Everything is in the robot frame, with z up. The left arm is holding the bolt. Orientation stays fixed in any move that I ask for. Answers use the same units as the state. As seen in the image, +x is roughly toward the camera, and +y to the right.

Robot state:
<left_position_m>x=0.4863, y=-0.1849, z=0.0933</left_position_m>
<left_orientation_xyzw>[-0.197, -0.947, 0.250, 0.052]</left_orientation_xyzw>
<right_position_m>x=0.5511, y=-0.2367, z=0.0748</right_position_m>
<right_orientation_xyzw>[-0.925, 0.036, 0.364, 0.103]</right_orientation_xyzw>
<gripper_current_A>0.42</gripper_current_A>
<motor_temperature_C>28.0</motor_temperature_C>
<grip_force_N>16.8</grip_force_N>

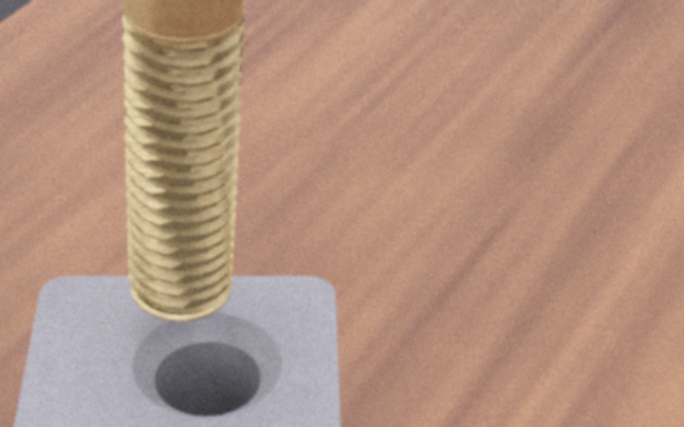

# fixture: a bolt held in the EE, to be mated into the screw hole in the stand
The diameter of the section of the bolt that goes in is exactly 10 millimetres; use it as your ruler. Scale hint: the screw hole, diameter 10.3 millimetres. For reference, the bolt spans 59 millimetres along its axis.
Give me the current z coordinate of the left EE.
0.0933

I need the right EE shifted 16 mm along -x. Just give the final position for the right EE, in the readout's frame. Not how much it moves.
x=0.5351, y=-0.2367, z=0.0748

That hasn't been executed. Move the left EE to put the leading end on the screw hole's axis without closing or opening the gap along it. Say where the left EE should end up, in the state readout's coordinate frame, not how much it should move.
x=0.4924, y=-0.1822, z=0.0933
